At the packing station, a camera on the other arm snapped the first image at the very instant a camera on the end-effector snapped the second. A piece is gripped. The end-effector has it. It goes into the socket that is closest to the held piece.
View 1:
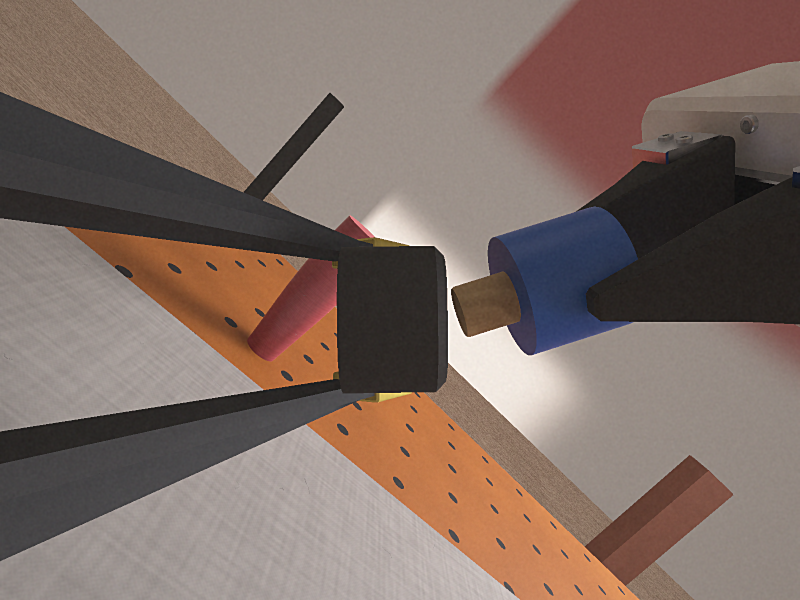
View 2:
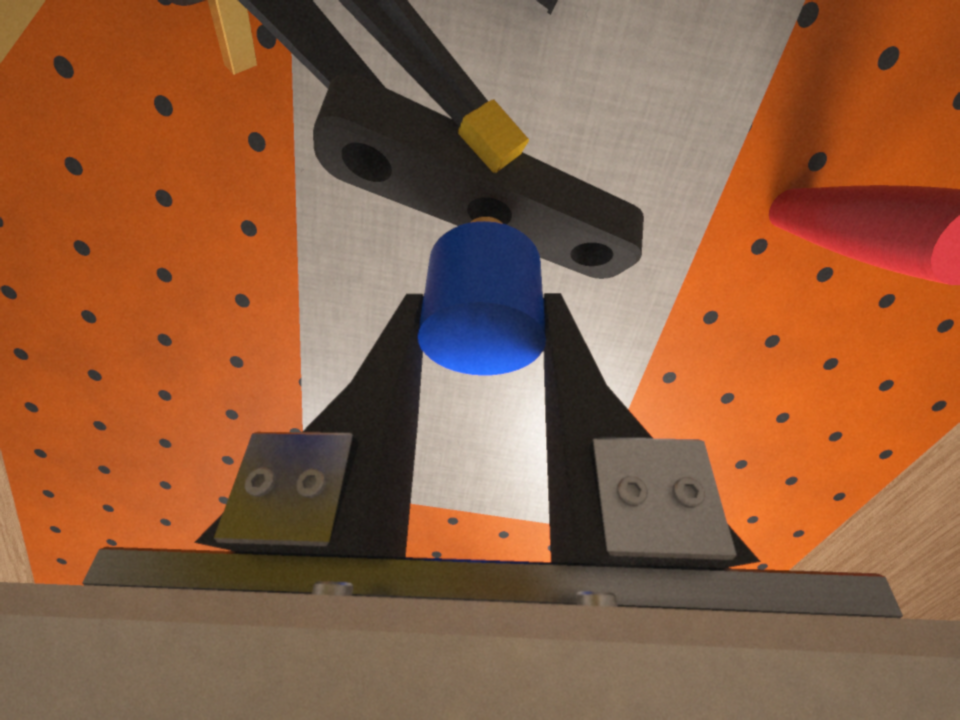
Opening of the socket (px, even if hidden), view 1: [429, 313]
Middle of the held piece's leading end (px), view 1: [459, 312]
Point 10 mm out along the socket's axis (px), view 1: [469, 312]
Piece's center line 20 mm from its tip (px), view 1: [535, 288]
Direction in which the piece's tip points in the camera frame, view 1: [-0.95, 0.30, -0.04]
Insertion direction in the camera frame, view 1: [-1.00, 0.01, 0.00]
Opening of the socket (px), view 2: [489, 213]
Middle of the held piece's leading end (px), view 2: [486, 234]
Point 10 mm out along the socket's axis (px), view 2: [483, 241]
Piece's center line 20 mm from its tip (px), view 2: [484, 285]
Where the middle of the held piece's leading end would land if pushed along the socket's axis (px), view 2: [490, 213]
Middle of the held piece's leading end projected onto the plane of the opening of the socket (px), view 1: [429, 313]
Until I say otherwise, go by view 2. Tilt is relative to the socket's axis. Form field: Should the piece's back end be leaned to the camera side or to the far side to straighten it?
The back end should be leaned 15.6° to the far side.
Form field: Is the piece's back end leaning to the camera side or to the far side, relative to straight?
The back end leans 15.6° to the camera side.
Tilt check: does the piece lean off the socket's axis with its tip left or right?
Left
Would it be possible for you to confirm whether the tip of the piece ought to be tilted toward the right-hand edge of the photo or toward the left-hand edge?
It ought to be tilted toward the right-hand edge.
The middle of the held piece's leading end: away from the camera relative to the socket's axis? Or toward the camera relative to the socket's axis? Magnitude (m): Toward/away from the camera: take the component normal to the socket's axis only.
0.000 m
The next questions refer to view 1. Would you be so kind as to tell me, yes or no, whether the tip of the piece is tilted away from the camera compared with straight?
No
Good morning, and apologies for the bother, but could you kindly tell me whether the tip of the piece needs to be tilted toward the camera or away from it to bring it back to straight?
Away
